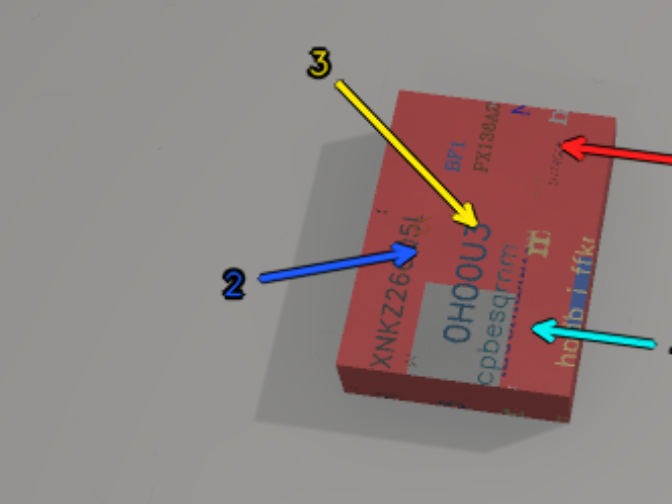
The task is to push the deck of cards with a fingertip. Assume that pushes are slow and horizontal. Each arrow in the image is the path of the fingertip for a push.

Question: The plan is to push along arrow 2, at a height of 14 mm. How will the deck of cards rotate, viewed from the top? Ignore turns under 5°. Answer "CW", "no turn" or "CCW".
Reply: no turn
